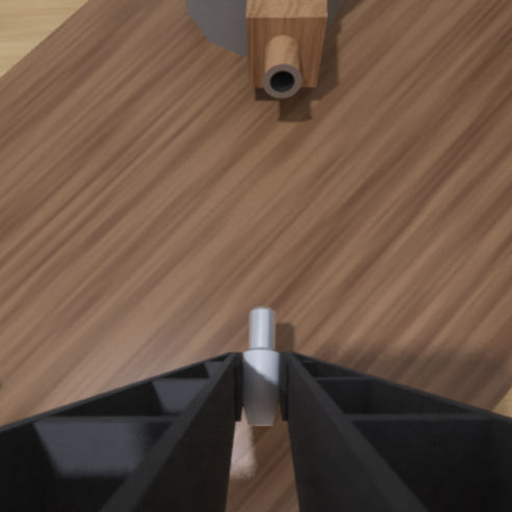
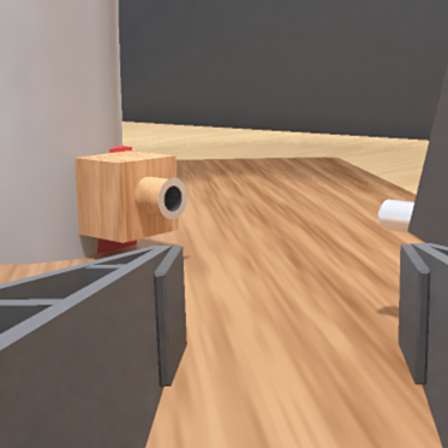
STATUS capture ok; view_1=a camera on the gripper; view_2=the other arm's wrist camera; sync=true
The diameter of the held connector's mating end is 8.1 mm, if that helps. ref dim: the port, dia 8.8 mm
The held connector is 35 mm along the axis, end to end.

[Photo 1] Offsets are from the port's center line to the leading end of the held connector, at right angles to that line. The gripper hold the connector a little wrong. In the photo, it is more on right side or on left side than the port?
Left side
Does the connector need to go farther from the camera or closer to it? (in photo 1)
Farther from the camera, by 6 mm.
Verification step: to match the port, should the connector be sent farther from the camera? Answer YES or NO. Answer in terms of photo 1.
YES
